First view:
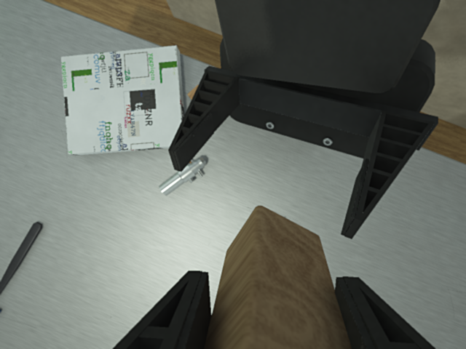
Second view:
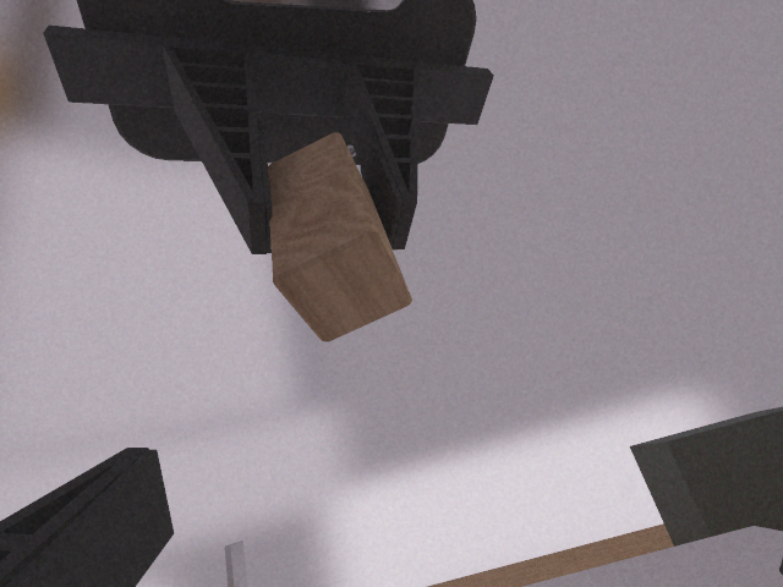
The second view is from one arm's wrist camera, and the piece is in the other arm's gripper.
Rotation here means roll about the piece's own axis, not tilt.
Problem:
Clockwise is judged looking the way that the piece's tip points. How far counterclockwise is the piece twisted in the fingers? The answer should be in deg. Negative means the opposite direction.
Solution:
-30

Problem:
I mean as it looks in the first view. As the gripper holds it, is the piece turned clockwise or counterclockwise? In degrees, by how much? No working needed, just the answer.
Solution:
30° clockwise
